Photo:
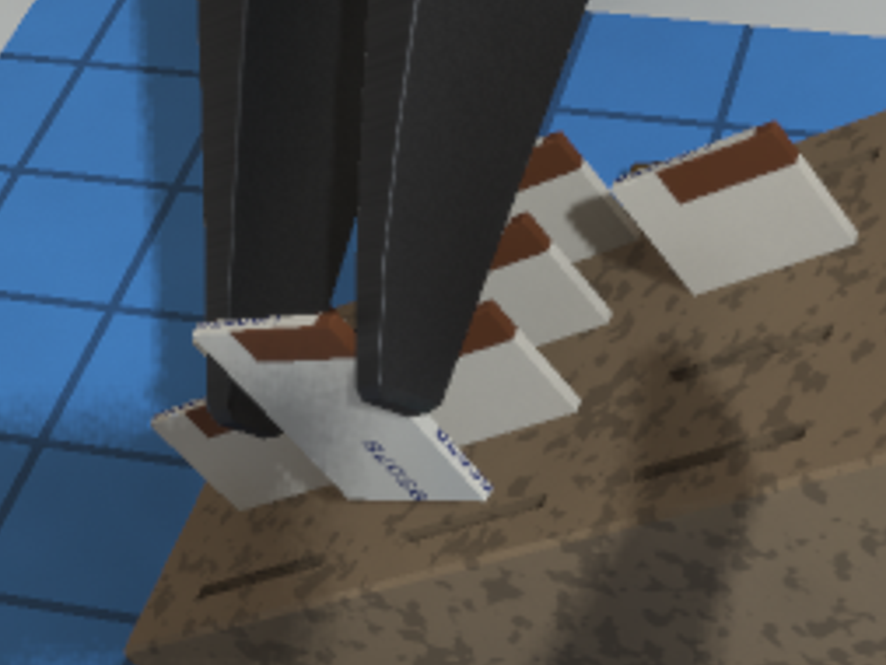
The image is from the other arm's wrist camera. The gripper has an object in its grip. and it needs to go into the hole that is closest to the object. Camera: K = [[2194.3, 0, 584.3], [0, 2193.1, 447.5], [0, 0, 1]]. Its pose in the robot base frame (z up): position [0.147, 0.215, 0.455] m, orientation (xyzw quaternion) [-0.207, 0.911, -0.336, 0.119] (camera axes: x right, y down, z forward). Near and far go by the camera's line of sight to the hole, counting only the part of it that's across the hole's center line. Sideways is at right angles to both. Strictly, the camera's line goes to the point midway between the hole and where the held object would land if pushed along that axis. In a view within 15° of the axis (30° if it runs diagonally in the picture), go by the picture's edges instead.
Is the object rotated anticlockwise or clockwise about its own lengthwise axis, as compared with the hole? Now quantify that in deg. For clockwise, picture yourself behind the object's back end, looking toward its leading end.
Clockwise, 13°
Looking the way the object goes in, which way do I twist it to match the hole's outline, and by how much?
Counterclockwise, 13°
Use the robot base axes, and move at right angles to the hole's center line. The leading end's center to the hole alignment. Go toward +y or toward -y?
-y
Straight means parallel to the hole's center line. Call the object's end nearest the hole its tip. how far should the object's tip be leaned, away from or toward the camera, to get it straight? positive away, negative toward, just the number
-4°
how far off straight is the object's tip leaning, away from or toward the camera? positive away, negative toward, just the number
+4°
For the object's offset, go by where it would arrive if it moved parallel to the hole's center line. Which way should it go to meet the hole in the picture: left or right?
Right
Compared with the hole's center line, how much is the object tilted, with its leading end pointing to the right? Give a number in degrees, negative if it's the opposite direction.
-1
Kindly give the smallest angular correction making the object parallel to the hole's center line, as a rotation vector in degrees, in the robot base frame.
[1, 4, -1]
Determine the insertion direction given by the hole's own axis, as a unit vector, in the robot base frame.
[-0.51, -0.11, -0.86]
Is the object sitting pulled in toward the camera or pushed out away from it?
Pulled in toward the camera, 2.6 mm.
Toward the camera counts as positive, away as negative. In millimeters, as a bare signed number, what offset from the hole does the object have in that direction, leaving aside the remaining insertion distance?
2.6
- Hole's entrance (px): (470, 519)
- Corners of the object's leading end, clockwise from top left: (357, 487), (494, 488), (486, 502), (349, 500)
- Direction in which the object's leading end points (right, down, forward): [0.52, 0.62, 0.58]
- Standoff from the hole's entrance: 9.2 mm
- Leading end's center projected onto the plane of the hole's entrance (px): (464, 540)
